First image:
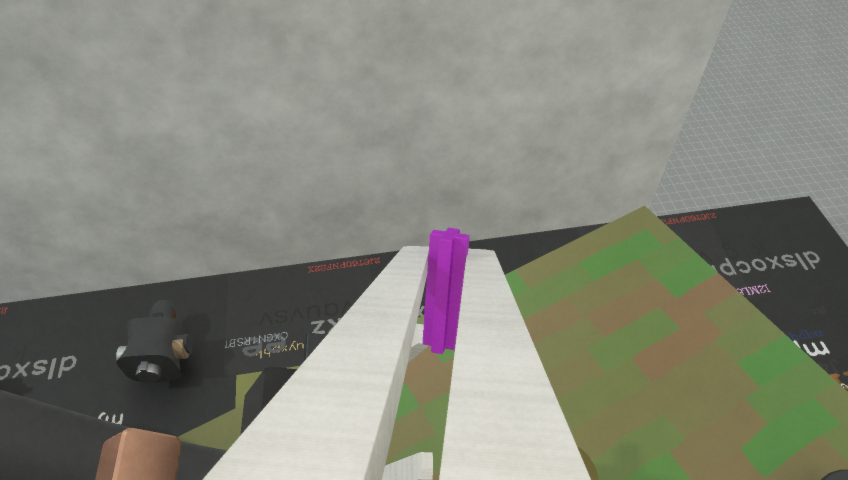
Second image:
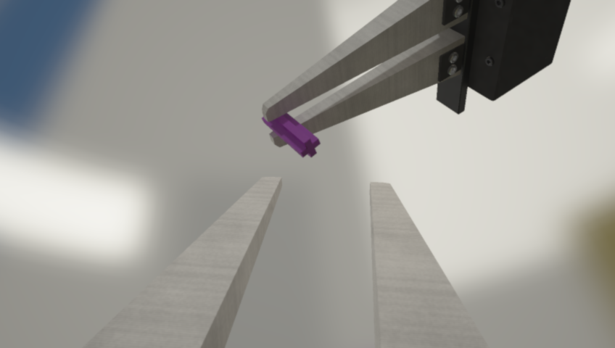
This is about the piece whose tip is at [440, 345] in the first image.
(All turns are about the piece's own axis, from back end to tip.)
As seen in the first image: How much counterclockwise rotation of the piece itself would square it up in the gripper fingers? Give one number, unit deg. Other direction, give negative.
9
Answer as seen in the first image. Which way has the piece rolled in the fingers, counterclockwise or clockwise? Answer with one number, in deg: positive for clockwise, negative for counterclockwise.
9
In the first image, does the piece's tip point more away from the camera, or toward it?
Away
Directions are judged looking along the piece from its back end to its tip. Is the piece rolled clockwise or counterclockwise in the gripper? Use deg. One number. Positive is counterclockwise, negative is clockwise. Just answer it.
-9
